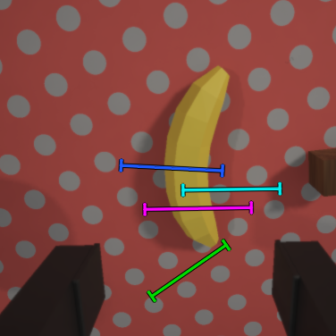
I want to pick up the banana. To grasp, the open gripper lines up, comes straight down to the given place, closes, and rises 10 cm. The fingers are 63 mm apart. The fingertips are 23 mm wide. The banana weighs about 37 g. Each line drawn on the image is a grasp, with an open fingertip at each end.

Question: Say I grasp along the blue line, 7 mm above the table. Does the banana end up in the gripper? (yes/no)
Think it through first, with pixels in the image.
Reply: Open fingertips: (121, 165) and (222, 170)
Way in: clear.
The fingers overlap it by 16 mm from their tips.
Width at the pads: 27 mm
Once gripped, the pads press on it about 5° from head-on.
Weight: about 37 g
Center of mass: (193, 165), 5 mm horizontally from the middle of where it's gripped
The pads can hold that.
Answer: yes
